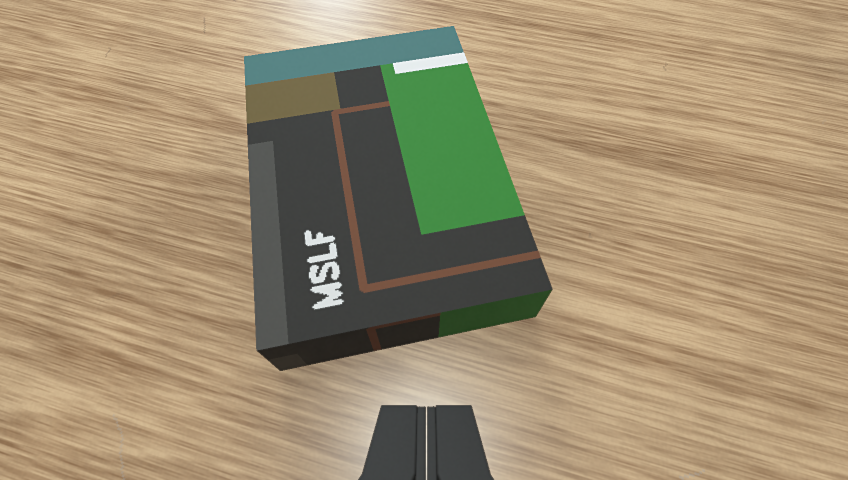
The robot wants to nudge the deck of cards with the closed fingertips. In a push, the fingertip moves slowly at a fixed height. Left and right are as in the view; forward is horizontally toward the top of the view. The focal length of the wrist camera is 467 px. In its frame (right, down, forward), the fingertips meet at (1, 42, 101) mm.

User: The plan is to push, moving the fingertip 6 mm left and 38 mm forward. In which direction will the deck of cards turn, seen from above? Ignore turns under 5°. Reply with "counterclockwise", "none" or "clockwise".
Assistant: none

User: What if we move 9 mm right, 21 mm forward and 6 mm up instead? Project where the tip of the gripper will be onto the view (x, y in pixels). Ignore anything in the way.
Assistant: (464, 330)
